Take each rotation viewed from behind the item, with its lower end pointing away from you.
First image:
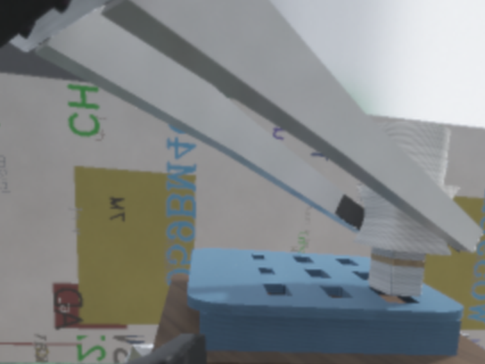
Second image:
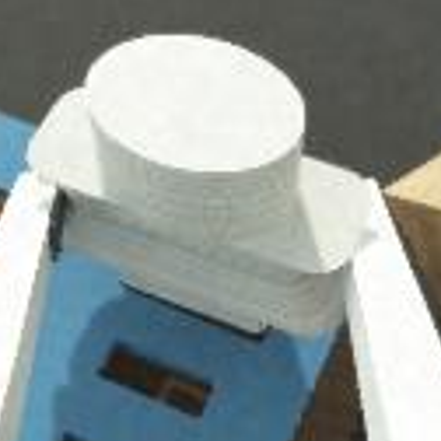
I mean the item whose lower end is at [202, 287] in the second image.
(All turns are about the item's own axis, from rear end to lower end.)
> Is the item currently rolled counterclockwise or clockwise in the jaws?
Clockwise
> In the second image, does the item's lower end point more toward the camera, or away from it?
Away
